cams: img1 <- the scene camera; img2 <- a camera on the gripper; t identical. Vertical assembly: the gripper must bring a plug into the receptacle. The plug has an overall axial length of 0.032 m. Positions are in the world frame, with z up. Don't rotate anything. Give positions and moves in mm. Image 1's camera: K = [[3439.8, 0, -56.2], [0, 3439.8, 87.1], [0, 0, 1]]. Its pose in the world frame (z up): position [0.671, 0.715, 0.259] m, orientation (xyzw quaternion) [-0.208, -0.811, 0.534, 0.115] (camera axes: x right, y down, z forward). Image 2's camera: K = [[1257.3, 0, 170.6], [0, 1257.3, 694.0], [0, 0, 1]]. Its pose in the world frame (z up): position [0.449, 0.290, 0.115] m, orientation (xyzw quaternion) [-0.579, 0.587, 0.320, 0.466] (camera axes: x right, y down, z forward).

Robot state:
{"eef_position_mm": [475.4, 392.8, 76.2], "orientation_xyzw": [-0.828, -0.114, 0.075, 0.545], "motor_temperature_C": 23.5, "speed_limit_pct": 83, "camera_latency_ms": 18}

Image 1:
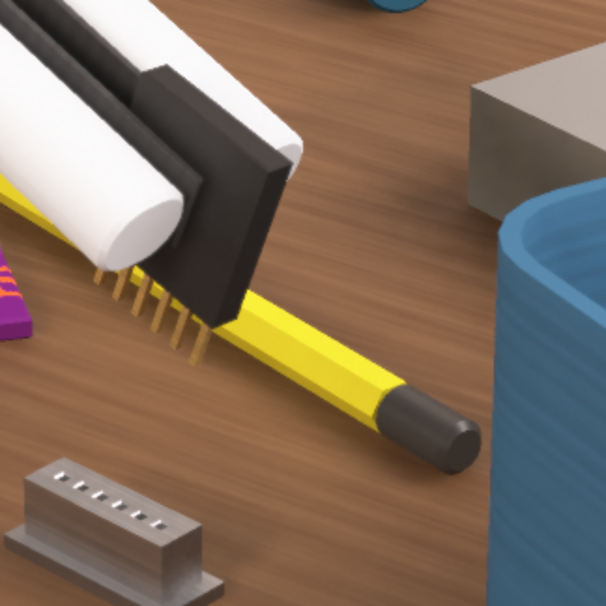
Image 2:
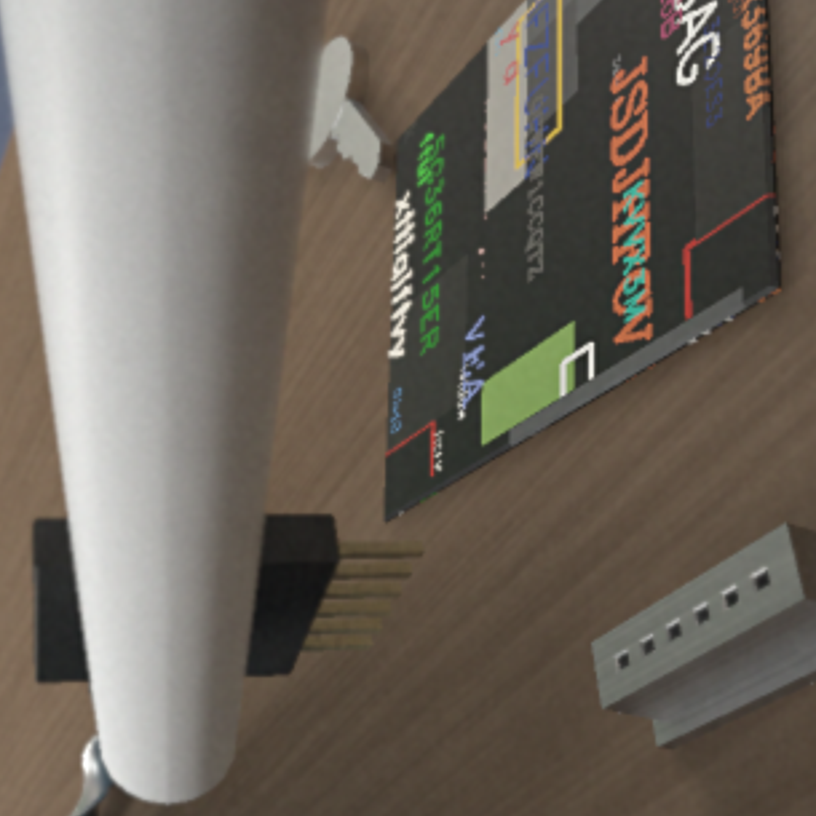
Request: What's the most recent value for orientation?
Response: [-0.828, -0.114, 0.075, 0.545]

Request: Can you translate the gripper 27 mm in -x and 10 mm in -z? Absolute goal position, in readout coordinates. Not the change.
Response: [448.4, 392.8, 66.2]

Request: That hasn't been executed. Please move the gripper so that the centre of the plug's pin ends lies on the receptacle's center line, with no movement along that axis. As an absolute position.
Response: [477.5, 386.9, 76.2]
